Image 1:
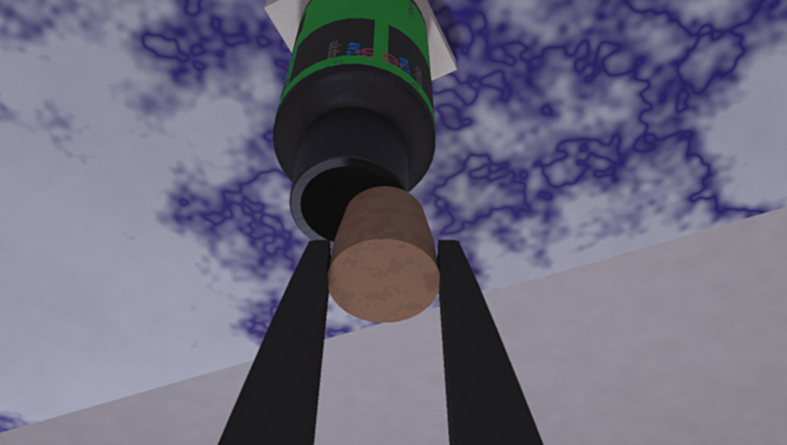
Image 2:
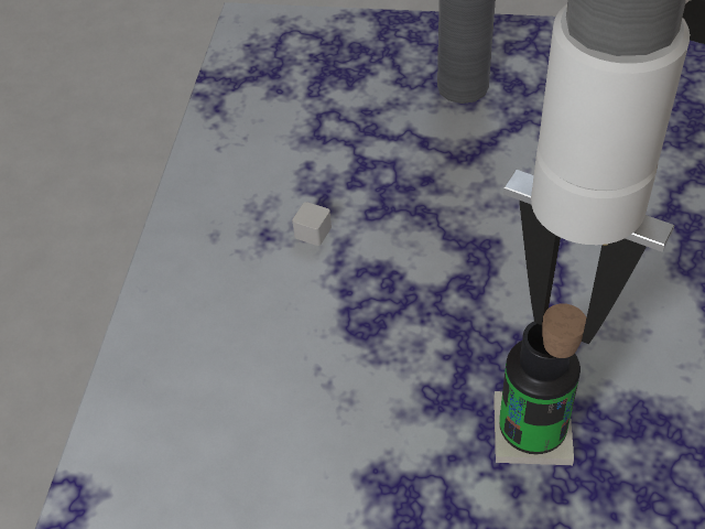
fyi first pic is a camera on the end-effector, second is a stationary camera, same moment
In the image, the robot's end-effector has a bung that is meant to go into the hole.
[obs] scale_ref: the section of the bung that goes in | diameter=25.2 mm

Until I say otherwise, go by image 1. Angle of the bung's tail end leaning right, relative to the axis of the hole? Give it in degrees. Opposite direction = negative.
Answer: 0
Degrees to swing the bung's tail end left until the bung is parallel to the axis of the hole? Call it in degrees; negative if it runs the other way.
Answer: 0
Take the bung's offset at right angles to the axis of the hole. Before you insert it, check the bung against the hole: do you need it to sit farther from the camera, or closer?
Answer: Closer
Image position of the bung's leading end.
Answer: (384, 219)
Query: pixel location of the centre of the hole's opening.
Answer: (349, 206)
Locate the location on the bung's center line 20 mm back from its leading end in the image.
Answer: (384, 269)
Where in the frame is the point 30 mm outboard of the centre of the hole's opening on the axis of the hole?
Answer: (342, 283)
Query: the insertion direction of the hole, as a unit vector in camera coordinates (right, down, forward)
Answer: [0.00, -0.61, 0.79]
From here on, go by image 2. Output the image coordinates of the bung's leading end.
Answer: (560, 344)
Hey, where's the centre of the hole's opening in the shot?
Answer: (547, 338)
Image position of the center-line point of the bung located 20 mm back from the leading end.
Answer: (564, 325)
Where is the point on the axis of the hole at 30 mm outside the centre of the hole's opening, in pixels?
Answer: (552, 309)
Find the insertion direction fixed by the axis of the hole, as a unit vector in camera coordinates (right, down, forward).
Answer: [0.05, 0.64, 0.77]
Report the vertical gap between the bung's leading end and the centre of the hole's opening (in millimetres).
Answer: 2 mm
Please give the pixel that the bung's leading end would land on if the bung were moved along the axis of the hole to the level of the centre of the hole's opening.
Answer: (560, 346)
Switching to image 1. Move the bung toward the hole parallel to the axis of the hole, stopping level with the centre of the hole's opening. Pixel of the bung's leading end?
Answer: (384, 214)
